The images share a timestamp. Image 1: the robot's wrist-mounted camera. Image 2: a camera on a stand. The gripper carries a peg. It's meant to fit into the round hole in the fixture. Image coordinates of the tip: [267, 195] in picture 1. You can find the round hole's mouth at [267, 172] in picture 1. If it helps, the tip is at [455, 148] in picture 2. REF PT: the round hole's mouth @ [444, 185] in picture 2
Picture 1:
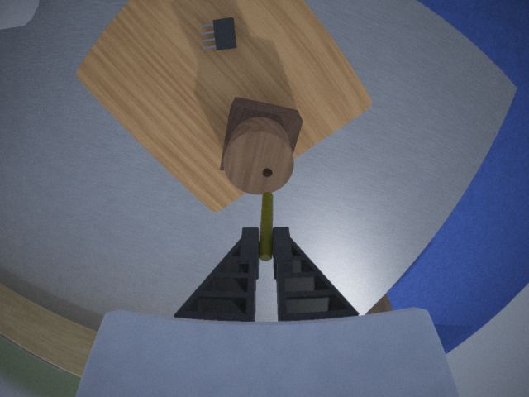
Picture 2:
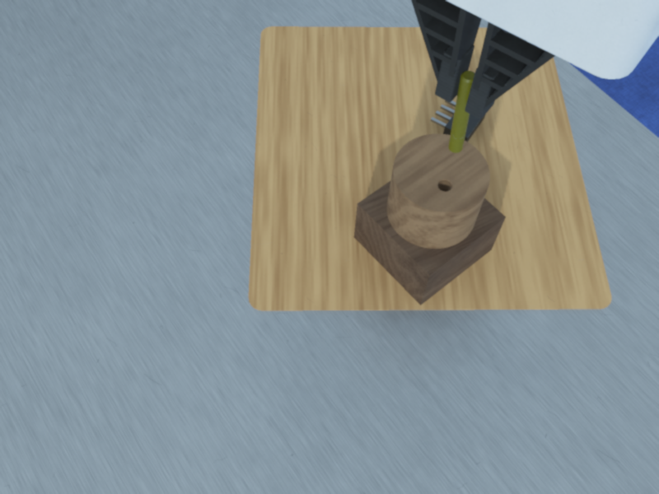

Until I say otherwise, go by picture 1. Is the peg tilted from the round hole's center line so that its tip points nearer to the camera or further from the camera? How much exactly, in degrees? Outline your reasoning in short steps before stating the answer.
If it were straight, the peg would be seen about 33° from end-on
It's seen about 36° from end-on
Its tail end leans 36 - 33 = 3° further from the camera, so its tip points nearer to the camera
=> nearer, 3°
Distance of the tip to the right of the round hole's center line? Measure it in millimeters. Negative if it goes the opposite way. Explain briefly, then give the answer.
Tip at [267, 195], round hole at [267, 172]
Gap along the axis ≈ 35.4 mm
Pushed straight in, it lands at [267, 172]
Its miss has a component of 0.0 px to the left
Scale that way ≈ 1.18 px/mm
Offset = 0.0 / 1.18 = 0.0 mm
=> 0.0
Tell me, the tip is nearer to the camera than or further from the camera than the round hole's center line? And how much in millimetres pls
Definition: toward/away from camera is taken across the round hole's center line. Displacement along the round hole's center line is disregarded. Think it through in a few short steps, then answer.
Picture 1: tip at [267, 195], round hole at [267, 172]
Picture 2: tip at [455, 148], round hole at [444, 185]
Let g be the gap along the axis, d the offset away from picture 1's camera, and s the offset to the right in picture 1
s ≈ 0.0 mm
In picture 1 it looks 16.4 mm out along the axis: 0.47 g + 0.88 d = 16.4
In picture 2 it looks 21.4 mm out along the axis: 0.6 g - 0.76 d - 0.26 s = 21.4
Solving: g = 35.4 mm, d = -0.2 mm
=> nearer, 0.2 mm
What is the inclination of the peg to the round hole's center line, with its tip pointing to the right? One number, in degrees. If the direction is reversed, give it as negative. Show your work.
Tip at [267, 195]
50 mm back along its center line: [265, 246]
If it were straight, that would be at [268, 243]
The difference has a component of 3.2 px to the left
At about 1.74 px/mm, that's 3.2 / 1.74 = 1.8 mm
Its tail end leans asin(1.8 / 50) = 2° that way, so its tip points to the right
=> 2
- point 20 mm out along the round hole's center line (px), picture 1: [267, 184]
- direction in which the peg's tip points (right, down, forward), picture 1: [0.03, -0.60, 0.80]
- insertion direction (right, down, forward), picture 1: [0.00, -0.55, 0.83]
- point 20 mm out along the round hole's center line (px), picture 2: [450, 165]
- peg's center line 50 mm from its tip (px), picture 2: [466, 87]
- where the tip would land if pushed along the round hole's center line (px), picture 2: [445, 185]
